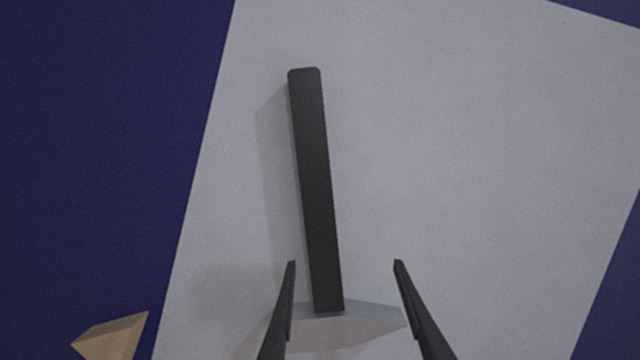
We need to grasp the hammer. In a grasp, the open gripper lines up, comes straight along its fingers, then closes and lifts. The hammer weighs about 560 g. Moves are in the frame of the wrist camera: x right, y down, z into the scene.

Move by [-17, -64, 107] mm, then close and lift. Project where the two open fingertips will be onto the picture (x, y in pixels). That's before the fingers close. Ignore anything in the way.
[284, 144] and [338, 143]

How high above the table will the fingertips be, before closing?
10 mm

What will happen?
It swings in the fingers, since they grip too far from its center of mass.

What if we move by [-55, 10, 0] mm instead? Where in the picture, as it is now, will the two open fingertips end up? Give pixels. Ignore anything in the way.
[169, 288] and [266, 287]

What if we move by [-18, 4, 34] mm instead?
[268, 254] and [345, 253]

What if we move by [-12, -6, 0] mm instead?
[268, 250] and [366, 249]

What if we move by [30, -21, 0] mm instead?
[364, 216] and [461, 215]
